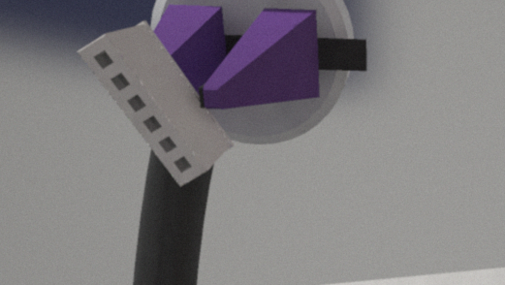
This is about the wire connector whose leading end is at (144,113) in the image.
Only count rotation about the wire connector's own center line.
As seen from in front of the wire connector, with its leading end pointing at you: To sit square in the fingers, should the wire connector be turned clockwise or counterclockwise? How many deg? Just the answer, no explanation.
clockwise, 31 degrees

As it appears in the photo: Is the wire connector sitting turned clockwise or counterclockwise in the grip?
counterclockwise

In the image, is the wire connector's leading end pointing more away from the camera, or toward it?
toward

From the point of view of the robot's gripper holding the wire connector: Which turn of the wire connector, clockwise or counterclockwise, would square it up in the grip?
counterclockwise
